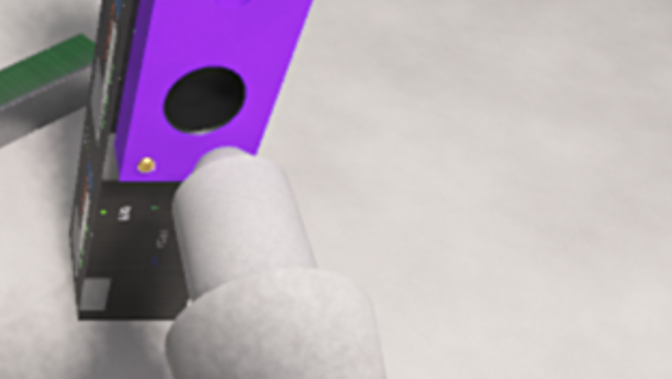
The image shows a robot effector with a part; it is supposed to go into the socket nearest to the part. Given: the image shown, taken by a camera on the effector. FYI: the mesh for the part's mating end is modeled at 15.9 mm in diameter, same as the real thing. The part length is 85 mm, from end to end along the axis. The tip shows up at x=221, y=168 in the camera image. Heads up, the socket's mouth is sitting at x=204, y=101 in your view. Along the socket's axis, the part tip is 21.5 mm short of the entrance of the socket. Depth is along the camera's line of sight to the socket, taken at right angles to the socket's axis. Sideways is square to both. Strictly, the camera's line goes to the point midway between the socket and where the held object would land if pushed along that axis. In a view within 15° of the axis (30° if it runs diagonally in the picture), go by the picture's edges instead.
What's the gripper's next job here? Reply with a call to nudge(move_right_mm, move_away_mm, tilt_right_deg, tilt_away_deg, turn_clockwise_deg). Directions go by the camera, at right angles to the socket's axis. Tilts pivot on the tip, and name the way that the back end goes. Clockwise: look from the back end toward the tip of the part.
nudge(0.1, -0.4, 0, 0, 0)
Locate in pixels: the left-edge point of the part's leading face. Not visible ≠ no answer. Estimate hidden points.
x=194, y=176
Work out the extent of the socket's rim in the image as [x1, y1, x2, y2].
[165, 68, 244, 132]
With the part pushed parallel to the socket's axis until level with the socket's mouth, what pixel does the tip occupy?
x=204, y=103
